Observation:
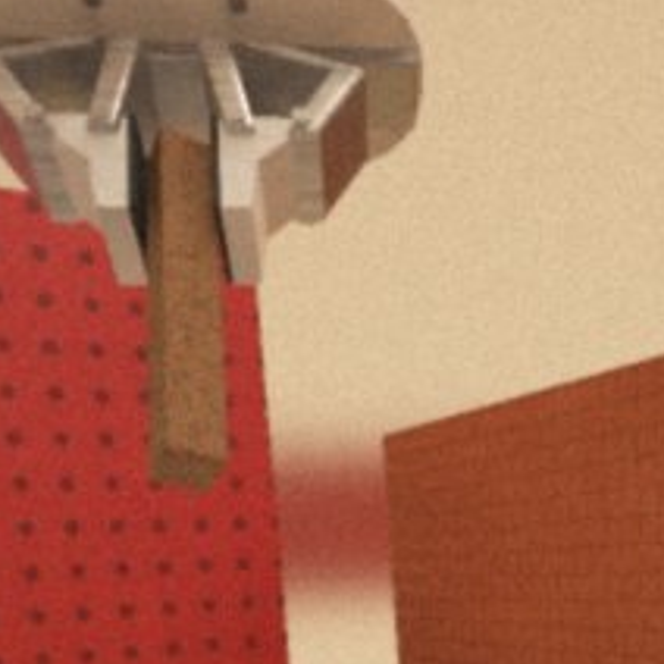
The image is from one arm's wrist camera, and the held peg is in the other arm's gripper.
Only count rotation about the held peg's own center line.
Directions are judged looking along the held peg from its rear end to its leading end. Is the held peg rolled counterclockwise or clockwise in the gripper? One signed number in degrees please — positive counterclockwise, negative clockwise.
28

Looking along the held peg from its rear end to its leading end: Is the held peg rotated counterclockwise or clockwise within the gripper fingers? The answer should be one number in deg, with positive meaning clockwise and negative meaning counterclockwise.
-28

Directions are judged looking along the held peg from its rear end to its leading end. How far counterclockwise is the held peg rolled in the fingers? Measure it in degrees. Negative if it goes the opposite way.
28
